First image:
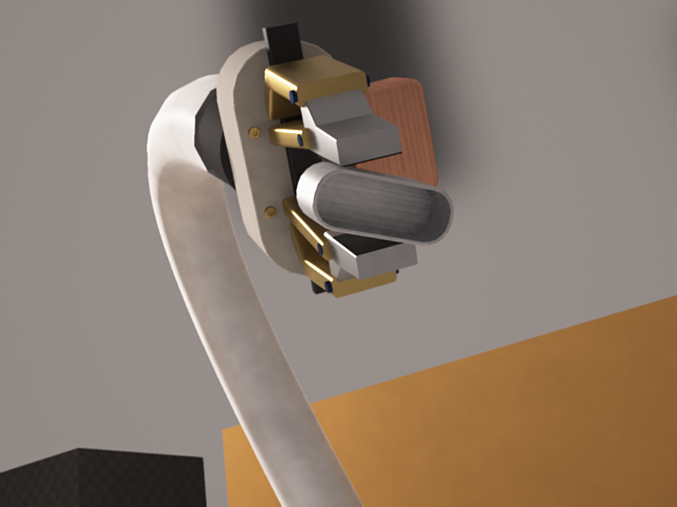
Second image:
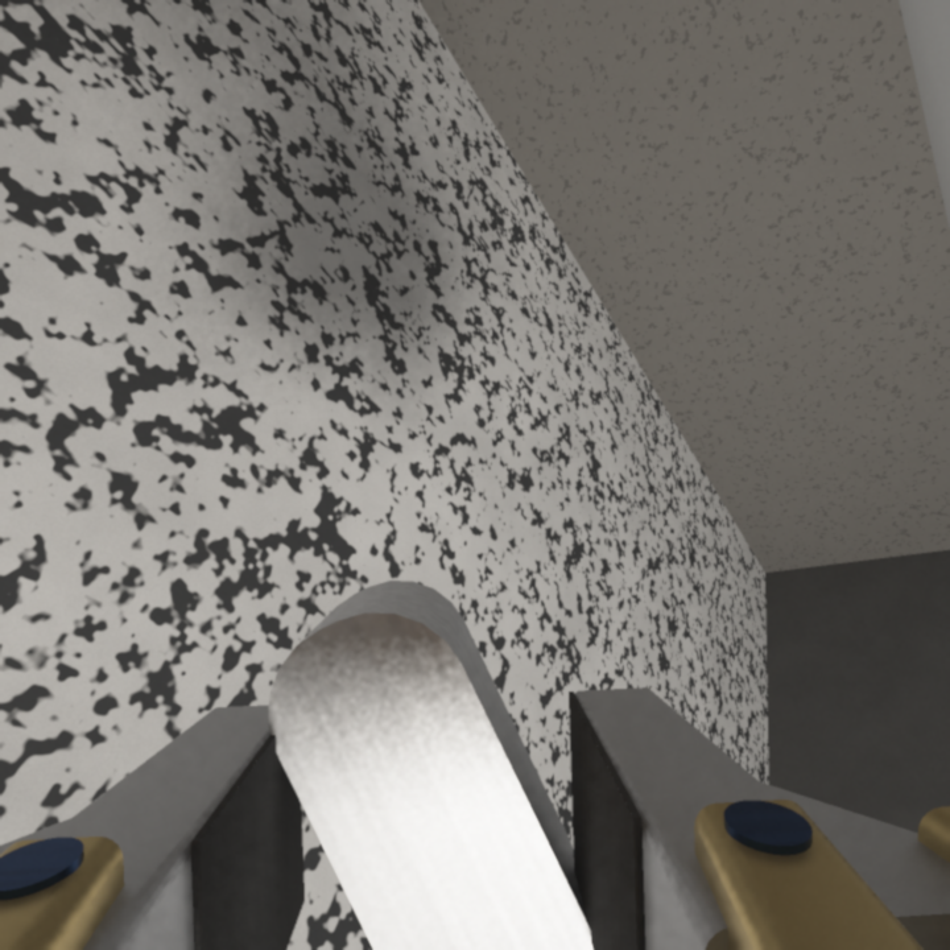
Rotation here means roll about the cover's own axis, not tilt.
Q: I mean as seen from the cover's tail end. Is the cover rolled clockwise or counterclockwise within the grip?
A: counterclockwise
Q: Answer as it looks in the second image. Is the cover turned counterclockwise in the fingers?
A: yes
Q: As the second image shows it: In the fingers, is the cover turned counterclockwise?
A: yes
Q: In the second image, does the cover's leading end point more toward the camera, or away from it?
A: away
